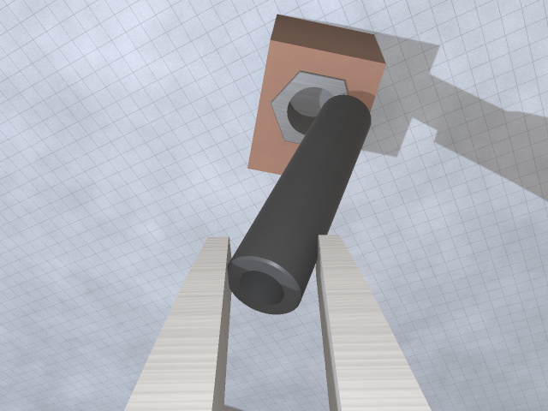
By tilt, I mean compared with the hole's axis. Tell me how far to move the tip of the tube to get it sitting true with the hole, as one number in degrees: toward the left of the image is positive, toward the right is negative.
16°
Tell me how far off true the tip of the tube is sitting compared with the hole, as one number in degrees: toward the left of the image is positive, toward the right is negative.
-16°
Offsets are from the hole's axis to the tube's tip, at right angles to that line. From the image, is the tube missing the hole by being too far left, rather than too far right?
No
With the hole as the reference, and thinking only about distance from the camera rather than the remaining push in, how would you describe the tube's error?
Further from the camera than the target
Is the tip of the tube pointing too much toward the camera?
Yes
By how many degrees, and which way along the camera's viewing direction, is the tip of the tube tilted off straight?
2° toward the camera
